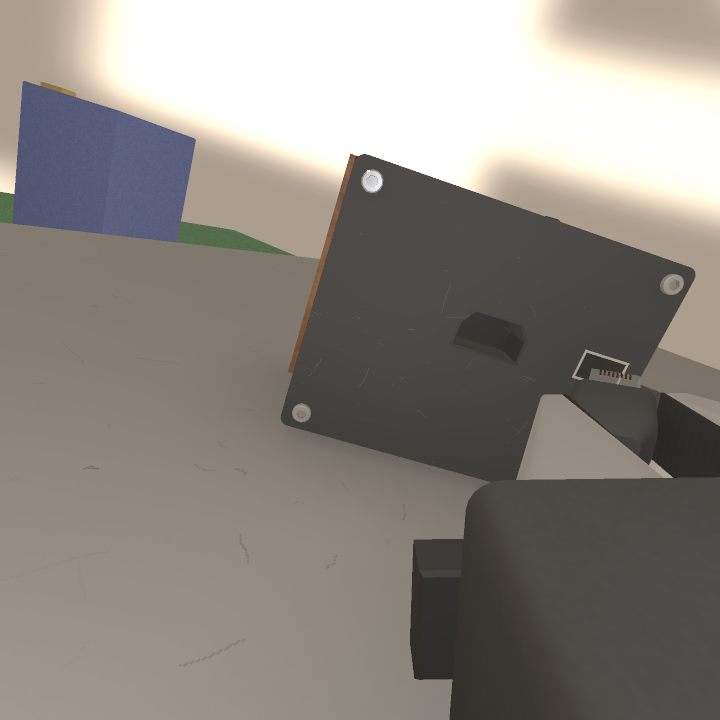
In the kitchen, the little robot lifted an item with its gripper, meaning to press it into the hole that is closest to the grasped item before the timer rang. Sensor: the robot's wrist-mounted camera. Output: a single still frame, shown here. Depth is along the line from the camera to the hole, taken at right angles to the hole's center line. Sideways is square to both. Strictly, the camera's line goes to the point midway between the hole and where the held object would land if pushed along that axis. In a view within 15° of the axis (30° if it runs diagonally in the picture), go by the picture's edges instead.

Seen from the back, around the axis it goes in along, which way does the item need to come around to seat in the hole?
Clockwise
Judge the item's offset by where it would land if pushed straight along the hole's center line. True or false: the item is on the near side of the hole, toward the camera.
False
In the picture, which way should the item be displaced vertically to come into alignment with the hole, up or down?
Up
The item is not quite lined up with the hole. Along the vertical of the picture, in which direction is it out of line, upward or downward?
Downward
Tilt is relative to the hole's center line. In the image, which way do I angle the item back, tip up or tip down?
Tip down
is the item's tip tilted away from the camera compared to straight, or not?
yes
